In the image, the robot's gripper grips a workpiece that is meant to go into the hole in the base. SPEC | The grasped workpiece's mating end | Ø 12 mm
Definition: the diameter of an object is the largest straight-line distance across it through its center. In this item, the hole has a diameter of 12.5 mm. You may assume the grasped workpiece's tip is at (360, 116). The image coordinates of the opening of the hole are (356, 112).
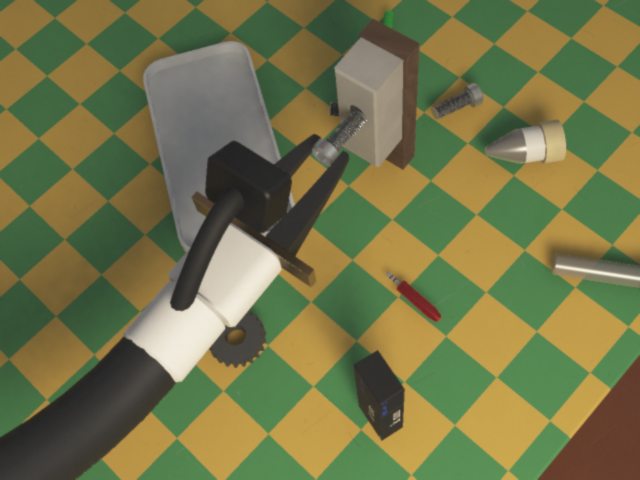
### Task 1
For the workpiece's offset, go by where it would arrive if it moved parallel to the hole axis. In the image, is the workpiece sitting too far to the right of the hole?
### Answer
Yes

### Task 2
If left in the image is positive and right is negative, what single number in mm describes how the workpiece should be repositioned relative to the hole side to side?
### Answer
+3.8 mm

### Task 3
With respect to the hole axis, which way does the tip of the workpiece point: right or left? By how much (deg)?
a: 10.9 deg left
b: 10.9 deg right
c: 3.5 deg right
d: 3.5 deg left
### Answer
c

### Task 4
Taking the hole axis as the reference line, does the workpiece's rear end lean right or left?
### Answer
left

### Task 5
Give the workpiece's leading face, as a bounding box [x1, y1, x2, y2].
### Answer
[353, 110, 366, 123]

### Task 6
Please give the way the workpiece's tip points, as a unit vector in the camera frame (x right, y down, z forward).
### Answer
[0.65, -0.70, 0.28]

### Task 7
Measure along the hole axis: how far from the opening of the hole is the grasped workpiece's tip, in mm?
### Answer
1.4 mm

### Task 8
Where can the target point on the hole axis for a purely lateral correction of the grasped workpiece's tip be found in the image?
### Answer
(355, 114)

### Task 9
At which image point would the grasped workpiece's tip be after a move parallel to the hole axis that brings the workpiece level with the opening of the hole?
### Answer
(361, 115)

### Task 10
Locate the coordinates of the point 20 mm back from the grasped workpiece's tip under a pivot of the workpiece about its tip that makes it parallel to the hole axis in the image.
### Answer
(342, 137)
